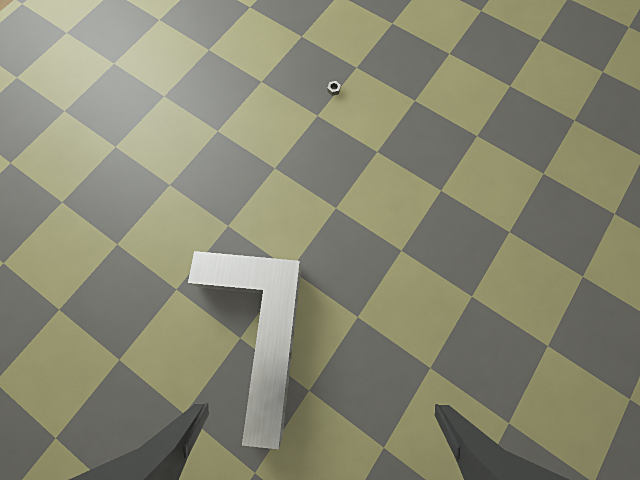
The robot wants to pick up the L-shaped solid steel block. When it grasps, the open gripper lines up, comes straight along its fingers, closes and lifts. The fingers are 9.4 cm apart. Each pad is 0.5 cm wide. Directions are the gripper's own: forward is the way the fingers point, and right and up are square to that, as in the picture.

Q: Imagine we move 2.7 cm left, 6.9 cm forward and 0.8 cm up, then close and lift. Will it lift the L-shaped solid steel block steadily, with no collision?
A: No.
